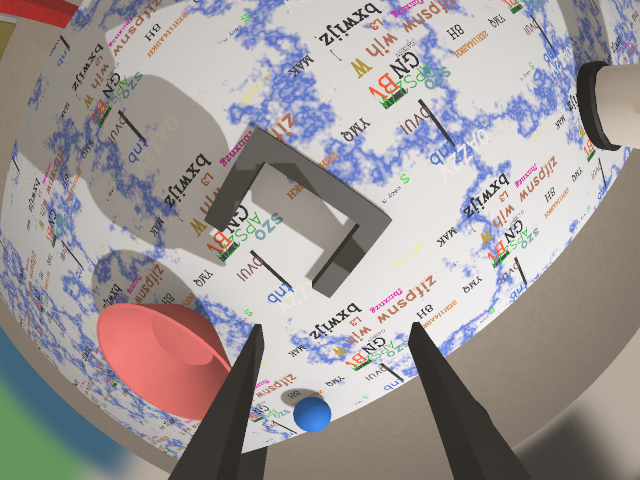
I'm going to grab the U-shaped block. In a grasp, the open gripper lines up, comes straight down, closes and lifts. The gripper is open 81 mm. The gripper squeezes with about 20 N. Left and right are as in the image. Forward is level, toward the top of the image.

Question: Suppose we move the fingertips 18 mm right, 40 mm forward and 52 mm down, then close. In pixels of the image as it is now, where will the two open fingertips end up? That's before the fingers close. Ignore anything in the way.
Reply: [299, 233] and [420, 233]

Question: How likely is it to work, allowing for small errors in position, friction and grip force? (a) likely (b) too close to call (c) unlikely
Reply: a
